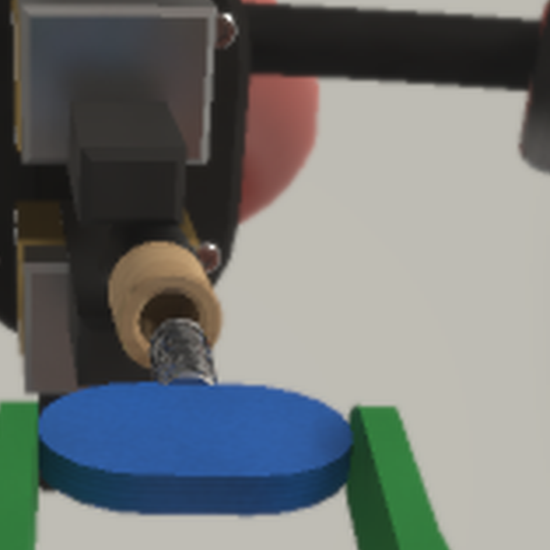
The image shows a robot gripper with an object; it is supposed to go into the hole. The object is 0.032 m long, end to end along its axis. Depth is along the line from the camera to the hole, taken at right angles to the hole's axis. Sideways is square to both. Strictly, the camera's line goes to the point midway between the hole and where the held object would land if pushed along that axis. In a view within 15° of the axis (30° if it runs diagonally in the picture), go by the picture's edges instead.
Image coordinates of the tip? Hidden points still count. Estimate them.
[179, 345]

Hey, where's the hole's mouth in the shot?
[170, 323]

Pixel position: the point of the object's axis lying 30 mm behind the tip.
[199, 485]

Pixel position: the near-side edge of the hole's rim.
[159, 296]

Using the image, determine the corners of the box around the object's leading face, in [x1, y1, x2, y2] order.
[150, 318, 208, 373]

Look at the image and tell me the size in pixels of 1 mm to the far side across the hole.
9.1

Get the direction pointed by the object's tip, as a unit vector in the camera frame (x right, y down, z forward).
[-0.02, -0.45, 0.89]

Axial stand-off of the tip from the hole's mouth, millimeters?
6.7 mm

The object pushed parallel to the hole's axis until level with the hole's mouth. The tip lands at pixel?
[170, 323]

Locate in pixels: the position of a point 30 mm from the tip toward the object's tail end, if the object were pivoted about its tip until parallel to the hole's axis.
[231, 479]

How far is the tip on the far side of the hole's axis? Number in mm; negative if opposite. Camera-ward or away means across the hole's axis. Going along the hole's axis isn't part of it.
0.0

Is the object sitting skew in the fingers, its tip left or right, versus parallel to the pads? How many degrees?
0°
